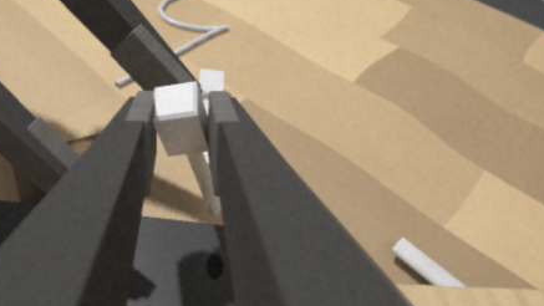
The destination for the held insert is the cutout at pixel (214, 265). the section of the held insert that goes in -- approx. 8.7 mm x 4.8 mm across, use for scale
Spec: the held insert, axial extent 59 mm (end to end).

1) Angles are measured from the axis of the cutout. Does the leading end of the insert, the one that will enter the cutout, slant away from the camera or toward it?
away
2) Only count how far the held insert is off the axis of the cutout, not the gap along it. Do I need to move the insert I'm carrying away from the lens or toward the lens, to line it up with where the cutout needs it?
I need to move it toward the lens.
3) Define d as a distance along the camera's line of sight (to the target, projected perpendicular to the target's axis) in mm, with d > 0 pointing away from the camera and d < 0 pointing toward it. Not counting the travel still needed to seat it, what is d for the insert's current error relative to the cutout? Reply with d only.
20
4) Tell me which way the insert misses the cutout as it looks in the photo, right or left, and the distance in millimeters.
Left, 5 millimeters
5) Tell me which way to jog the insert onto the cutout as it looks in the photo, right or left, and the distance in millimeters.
Right, 5 millimeters
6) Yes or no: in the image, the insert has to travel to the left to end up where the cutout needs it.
No
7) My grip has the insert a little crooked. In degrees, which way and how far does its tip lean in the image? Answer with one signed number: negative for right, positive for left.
-16°
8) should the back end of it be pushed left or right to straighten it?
right
